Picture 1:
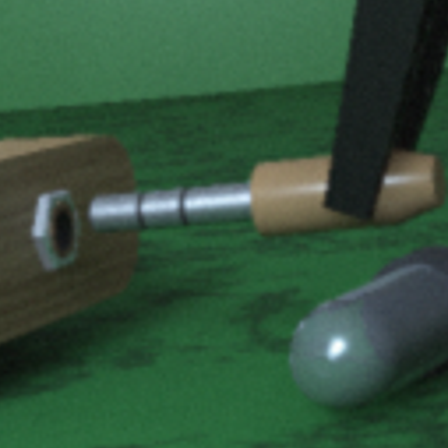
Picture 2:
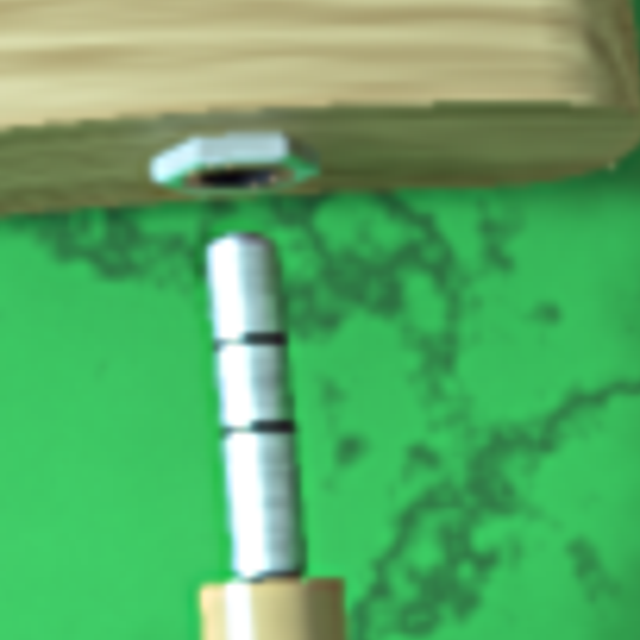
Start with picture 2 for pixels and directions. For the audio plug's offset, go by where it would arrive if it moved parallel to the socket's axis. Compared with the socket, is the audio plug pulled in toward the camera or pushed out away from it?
Pulled in

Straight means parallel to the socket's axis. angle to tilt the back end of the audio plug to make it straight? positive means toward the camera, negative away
-2°

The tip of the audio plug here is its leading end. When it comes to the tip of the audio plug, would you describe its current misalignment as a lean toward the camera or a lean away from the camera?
Away
